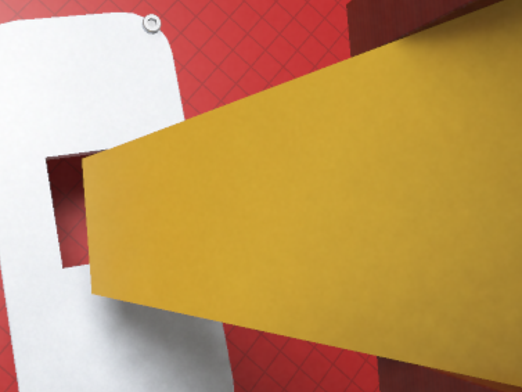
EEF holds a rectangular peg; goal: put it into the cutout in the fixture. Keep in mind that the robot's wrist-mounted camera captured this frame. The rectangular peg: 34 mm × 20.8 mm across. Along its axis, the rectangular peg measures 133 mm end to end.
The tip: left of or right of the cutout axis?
right

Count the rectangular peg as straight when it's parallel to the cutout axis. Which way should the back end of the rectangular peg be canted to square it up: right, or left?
It should be canted left.

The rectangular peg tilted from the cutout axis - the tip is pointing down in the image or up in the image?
up

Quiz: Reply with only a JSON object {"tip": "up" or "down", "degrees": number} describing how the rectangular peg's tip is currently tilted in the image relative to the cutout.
{"tip": "up", "degrees": 4}

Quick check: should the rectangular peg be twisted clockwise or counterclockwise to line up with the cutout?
counterclockwise

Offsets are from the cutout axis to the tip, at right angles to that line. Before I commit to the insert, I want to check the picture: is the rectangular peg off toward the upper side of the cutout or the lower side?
It's off toward the lower side in the picture.

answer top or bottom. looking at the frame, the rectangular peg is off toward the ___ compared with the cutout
bottom
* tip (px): x=124, y=223
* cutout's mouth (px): x=88, y=207
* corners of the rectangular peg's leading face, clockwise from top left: x=82, y=159, x=155, y=157, x=164, y=284, x=91, y=294
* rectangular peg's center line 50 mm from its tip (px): x=235, y=215
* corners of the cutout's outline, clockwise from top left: x=44, y=157, x=112, y=148, x=131, y=256, x=62, y=268
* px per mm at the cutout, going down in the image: 3.2
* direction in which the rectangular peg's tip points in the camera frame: [-0.44, 0.06, 0.90]
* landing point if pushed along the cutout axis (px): x=109, y=233
